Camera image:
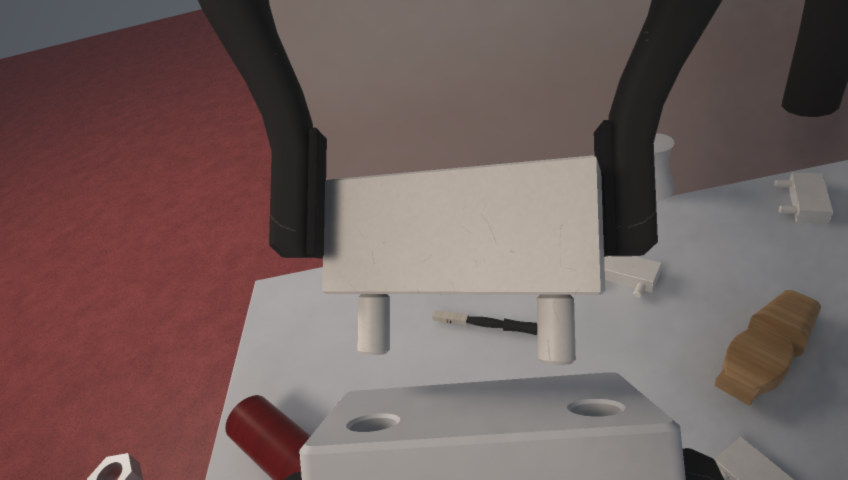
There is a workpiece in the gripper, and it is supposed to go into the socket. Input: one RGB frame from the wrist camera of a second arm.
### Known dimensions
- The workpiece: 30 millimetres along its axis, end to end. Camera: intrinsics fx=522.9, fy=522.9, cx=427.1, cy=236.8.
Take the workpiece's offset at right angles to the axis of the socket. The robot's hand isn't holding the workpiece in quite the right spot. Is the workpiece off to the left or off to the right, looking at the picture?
It's off to the left.

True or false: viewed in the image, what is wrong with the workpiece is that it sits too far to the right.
False

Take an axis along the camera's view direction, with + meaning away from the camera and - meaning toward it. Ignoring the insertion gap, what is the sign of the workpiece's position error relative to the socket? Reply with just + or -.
+

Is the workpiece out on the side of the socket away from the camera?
Yes

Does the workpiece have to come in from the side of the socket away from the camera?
Yes

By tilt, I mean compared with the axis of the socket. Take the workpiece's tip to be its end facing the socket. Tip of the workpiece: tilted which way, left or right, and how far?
5° to the left

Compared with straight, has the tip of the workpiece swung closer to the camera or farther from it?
closer

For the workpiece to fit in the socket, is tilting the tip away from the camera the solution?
Yes
